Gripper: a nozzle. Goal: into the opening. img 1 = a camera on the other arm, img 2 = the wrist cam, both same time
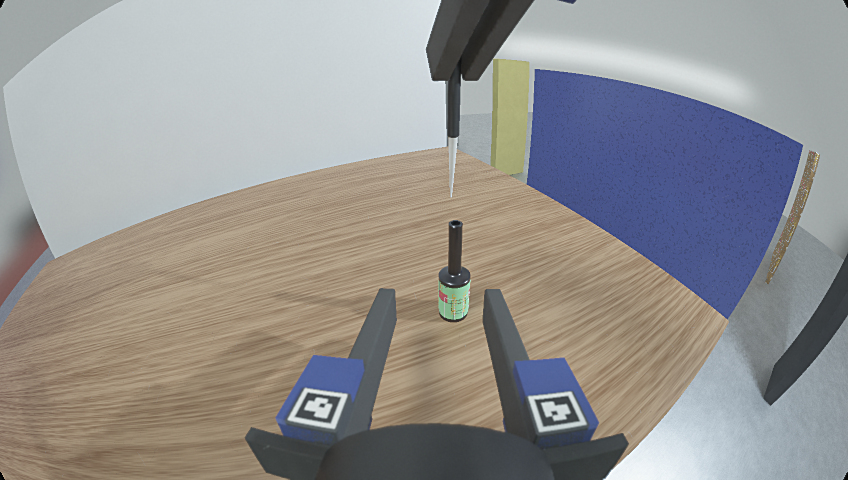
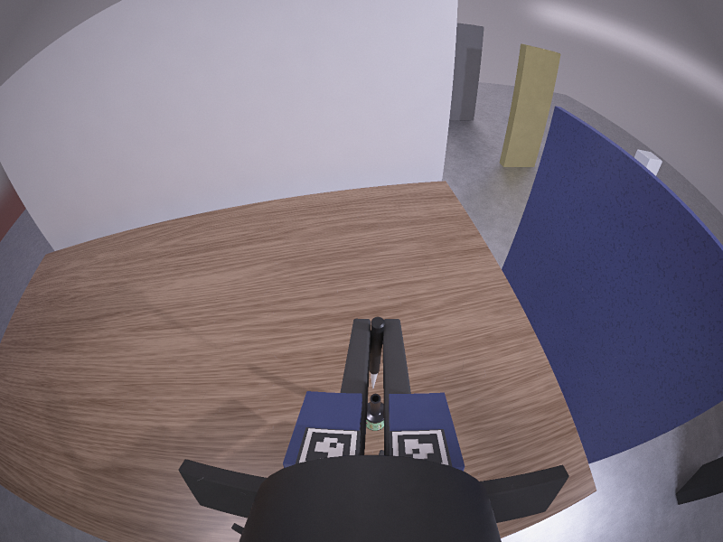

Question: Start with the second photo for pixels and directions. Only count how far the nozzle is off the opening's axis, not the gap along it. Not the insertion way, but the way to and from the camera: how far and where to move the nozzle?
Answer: 4 mm closer to the camera
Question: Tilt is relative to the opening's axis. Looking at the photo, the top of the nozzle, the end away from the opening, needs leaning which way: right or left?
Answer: left
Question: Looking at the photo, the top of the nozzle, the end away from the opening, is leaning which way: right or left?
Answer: right
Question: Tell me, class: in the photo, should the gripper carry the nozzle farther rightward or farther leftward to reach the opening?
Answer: It should carry it farther rightward.
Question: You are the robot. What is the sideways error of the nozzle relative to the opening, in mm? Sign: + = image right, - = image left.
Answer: -2 mm
